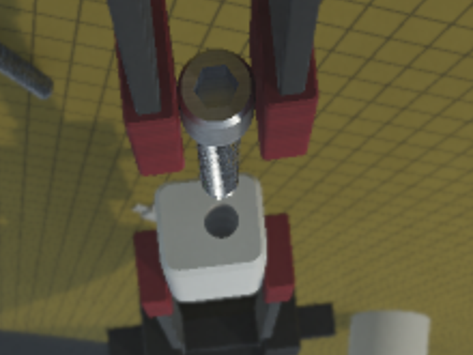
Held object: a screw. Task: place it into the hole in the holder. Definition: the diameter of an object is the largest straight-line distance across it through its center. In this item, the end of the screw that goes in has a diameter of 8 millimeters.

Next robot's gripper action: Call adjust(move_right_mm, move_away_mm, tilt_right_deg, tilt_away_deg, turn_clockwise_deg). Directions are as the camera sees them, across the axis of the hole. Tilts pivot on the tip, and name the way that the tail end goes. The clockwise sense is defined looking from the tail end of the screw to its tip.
adjust(-0.1, 0.1, 0, 0, 0)

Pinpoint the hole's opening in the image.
(221, 220)

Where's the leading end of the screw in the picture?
(220, 180)

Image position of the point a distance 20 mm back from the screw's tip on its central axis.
(218, 140)

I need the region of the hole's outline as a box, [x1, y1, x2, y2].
[203, 203, 238, 238]

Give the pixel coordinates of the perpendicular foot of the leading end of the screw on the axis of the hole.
(219, 179)
